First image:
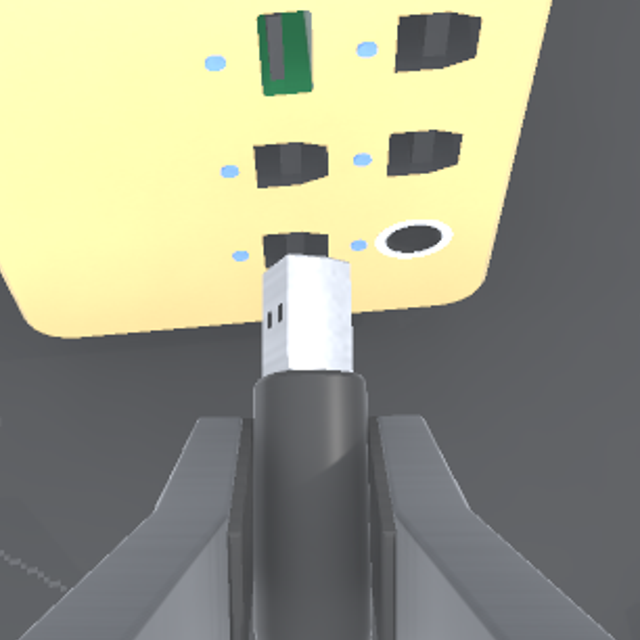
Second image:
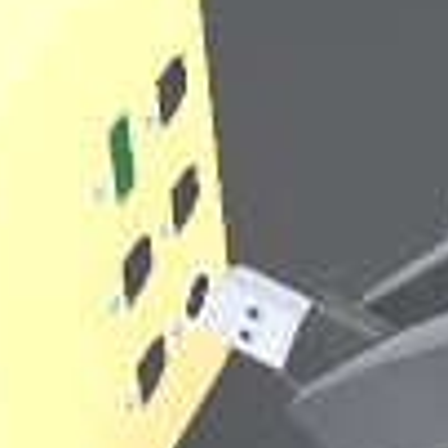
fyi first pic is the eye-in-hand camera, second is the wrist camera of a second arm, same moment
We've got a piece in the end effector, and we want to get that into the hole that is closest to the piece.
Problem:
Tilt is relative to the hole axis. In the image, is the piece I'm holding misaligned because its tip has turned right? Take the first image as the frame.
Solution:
Yes
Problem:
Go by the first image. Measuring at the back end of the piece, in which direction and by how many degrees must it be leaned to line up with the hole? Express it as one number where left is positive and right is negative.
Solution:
-5°
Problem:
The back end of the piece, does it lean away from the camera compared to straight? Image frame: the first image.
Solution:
Yes
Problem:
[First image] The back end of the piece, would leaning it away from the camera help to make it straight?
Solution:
No
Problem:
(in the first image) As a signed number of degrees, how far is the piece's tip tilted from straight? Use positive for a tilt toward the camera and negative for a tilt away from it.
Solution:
+13°
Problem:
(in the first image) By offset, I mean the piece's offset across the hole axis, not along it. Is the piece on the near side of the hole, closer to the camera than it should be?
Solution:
No
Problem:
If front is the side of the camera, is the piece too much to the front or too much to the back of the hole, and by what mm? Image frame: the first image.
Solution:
Too much to the back, 1.1 mm.
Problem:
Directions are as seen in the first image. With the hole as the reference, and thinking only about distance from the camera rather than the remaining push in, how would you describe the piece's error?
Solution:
Further from the camera than the target
